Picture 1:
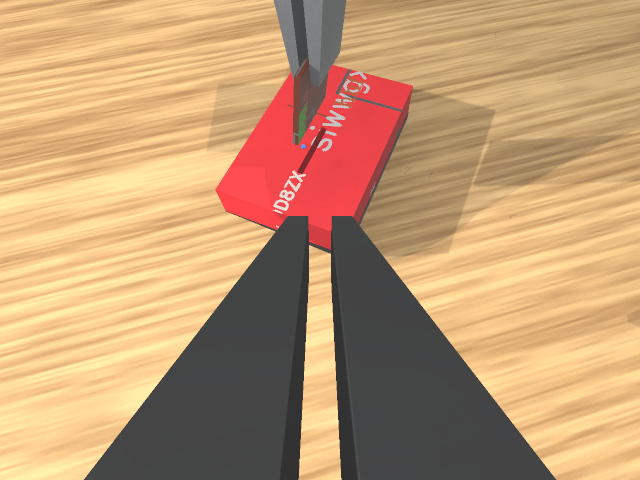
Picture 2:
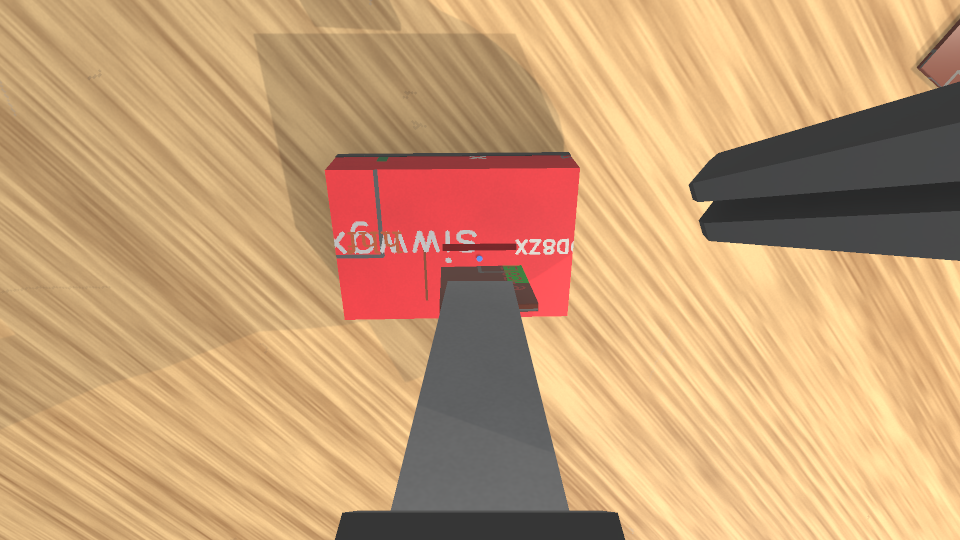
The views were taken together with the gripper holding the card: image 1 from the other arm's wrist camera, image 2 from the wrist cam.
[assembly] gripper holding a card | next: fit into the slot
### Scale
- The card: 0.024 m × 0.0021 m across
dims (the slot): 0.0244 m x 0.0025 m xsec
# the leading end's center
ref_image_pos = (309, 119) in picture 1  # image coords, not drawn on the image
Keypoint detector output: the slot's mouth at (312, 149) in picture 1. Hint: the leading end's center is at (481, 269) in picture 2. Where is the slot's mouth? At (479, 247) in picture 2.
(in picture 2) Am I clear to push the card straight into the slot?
No. Swing the card's tail end 2.0° left and 8.5° to the far side, pivoting on its leading end. Then push it straight in.
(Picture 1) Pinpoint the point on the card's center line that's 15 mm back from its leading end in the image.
(311, 90)
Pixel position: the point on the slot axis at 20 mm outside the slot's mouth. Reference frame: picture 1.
(308, 113)
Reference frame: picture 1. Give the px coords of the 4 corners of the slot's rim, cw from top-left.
(321, 126), (327, 128), (302, 174), (296, 172)
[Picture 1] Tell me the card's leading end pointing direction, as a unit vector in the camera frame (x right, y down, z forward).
[-0.07, 0.37, 0.93]
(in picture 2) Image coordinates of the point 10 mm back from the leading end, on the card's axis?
(483, 279)
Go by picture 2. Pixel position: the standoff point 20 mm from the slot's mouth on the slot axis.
(481, 274)
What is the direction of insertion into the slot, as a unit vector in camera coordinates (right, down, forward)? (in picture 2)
[-0.03, -0.44, 0.90]
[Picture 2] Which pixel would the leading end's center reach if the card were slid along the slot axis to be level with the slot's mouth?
(479, 246)
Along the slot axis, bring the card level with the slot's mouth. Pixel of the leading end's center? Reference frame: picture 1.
(312, 150)
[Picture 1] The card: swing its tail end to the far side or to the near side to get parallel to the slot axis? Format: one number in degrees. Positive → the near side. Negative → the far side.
-5.5
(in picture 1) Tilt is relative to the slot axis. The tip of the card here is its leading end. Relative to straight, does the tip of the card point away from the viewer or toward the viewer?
away
